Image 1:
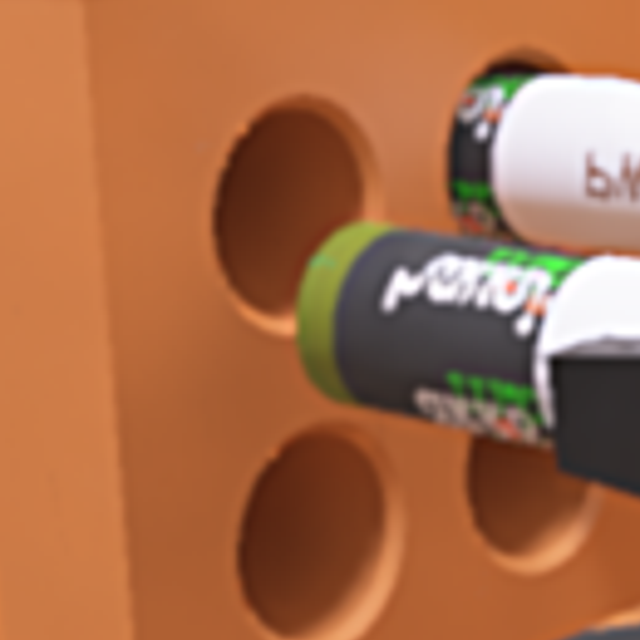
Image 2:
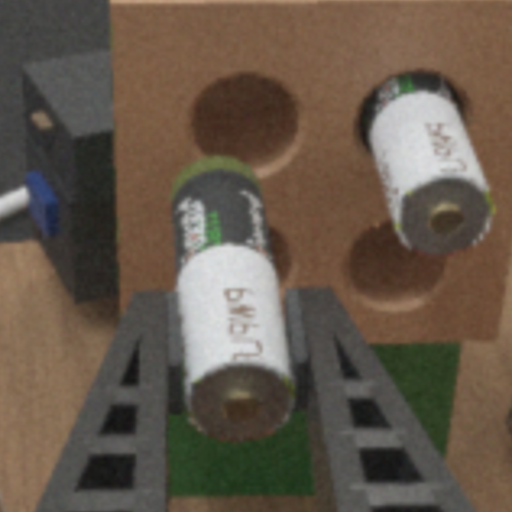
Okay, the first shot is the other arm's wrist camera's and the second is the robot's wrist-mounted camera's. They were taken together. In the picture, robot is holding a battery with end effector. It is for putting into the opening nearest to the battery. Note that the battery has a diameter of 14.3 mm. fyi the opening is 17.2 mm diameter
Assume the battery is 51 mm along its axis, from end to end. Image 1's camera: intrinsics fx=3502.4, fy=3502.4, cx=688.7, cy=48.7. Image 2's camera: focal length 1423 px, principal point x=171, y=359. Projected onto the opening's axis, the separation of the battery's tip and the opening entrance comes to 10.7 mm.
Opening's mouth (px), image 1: x=299, y=214
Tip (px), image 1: x=356, y=313
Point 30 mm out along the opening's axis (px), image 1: x=583, y=243
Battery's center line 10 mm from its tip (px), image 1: x=452, y=330
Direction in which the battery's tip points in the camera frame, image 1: [-0.79, -0.08, 0.61]
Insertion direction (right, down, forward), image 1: [-0.78, -0.04, 0.63]
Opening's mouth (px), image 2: x=245, y=127
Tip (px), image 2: x=216, y=194
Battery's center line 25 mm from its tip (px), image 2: x=227, y=288
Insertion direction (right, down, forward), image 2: [-0.02, -0.60, 0.80]
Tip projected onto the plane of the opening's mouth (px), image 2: x=213, y=161
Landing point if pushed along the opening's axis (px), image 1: x=259, y=301
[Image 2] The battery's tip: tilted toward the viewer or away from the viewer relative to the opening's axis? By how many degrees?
3° toward
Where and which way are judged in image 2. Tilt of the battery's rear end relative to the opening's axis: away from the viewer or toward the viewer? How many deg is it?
3° away
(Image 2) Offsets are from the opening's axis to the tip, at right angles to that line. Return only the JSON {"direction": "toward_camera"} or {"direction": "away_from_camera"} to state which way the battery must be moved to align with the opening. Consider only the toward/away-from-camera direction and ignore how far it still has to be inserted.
{"direction": "toward_camera"}
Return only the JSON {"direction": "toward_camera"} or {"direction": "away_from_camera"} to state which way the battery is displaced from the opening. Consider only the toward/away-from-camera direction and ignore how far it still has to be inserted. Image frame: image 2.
{"direction": "away_from_camera"}
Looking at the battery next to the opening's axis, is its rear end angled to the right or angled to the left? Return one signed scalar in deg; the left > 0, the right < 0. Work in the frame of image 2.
-1
